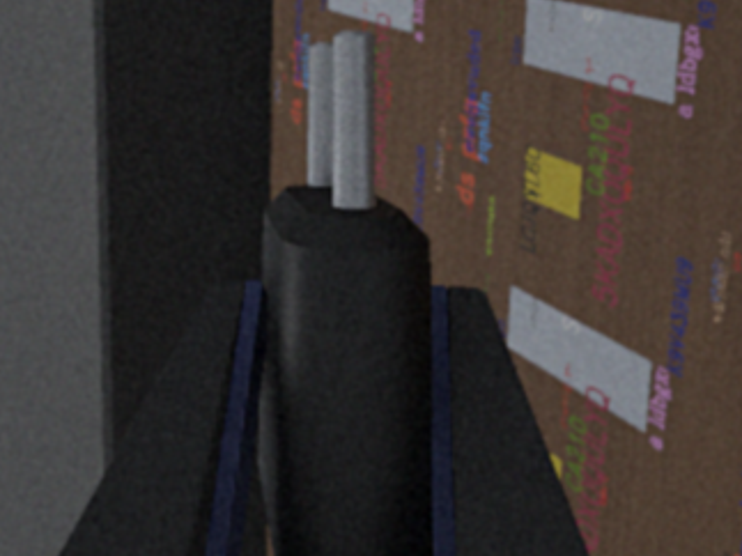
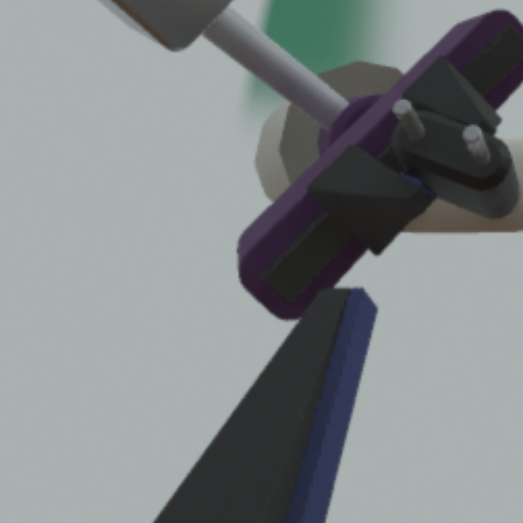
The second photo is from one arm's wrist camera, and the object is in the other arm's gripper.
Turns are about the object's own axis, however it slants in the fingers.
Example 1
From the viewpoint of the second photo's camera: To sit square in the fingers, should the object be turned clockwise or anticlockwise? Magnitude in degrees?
clockwise, 17.9°
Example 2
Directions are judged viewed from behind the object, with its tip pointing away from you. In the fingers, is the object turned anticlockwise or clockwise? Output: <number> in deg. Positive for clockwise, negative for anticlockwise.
17.9
